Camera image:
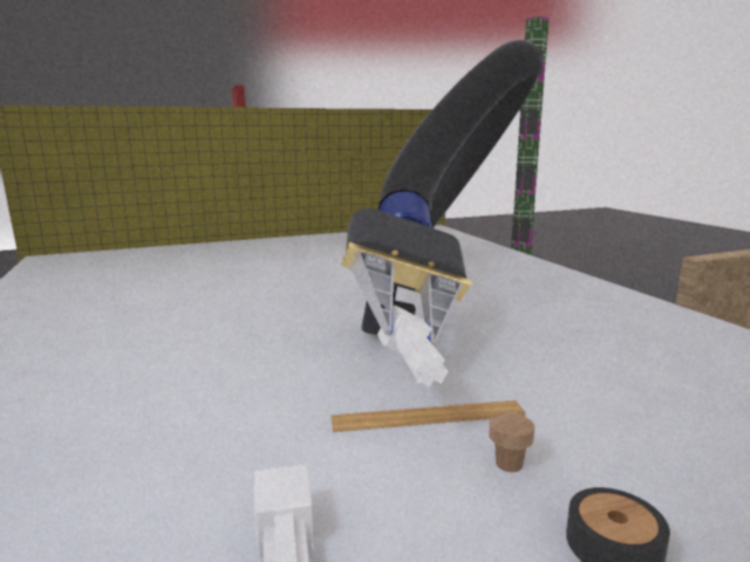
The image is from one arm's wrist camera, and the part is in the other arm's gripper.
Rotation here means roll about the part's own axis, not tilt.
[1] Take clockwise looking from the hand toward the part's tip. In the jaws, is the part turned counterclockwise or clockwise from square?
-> counterclockwise

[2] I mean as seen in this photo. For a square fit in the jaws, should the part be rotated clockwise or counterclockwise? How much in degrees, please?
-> counterclockwise, 10 degrees

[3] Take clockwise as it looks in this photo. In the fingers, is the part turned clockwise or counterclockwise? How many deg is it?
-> clockwise, 10 degrees

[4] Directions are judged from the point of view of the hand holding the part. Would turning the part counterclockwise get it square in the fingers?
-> no
